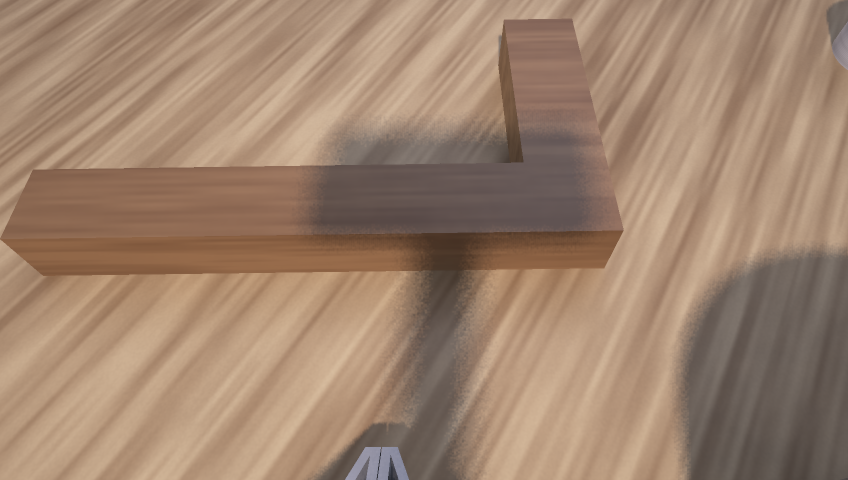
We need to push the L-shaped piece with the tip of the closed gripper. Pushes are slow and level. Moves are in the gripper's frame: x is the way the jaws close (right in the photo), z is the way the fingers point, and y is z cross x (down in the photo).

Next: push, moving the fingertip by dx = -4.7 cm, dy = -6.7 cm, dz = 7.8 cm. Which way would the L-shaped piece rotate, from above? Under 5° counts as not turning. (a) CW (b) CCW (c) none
a
